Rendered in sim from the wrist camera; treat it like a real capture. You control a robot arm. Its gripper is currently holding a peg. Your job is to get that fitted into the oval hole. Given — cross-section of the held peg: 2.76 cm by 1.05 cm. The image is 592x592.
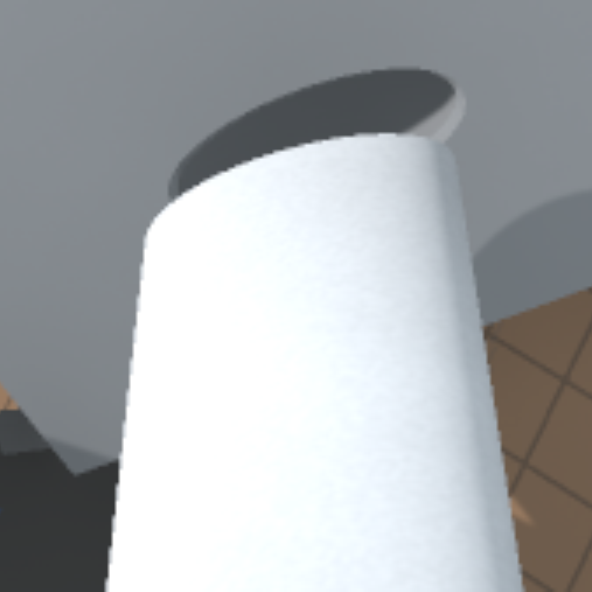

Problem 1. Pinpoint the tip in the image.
[299, 202]

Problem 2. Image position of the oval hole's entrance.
[313, 148]

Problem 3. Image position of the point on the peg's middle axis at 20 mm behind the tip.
[302, 345]

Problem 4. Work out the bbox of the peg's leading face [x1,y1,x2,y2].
[146, 133, 454, 270]

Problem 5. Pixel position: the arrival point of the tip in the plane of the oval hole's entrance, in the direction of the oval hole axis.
[307, 141]

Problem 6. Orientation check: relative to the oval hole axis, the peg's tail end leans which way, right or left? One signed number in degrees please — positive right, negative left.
5

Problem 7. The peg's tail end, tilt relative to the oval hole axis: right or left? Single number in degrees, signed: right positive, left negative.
5

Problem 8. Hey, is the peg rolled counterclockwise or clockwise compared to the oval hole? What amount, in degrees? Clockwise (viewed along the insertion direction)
11° clockwise

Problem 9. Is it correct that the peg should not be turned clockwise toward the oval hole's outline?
Yes

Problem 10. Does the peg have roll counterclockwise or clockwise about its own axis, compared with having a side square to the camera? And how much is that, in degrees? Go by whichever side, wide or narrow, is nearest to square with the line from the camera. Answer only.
18° counterclockwise

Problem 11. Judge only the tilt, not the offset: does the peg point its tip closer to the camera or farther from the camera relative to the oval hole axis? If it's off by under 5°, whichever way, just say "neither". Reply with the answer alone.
Farther
